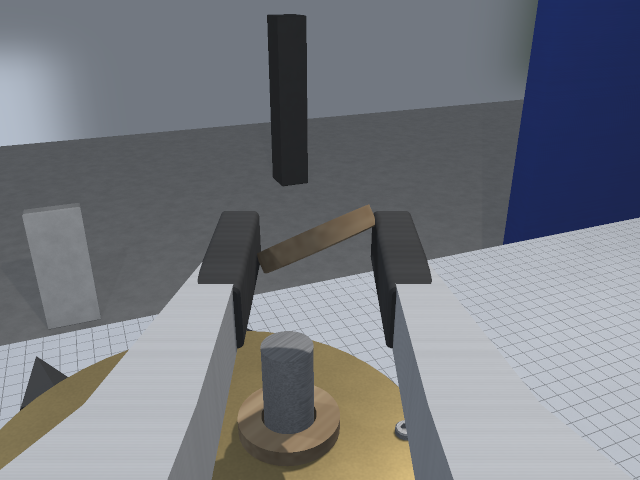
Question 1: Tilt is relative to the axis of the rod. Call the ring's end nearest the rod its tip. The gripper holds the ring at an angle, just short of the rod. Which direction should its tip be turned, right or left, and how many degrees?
Left, 23 degrees
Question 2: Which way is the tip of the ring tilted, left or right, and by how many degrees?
Right, 23 degrees
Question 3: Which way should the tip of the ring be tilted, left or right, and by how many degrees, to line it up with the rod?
Left, 23 degrees
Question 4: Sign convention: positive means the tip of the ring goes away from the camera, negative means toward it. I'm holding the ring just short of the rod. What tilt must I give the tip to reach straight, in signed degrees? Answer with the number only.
24
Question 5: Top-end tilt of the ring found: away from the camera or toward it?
The top end is tilted 24° away from the camera.
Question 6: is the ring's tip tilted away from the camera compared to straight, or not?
no
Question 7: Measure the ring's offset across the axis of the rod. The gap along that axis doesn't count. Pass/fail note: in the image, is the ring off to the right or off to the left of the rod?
Off to the right
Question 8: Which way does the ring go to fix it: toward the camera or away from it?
Away from the camera, 5.5 mm.
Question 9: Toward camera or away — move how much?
5.5 mm away from the camera.
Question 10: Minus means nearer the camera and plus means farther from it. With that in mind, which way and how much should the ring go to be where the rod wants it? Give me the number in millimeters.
+5.5 mm
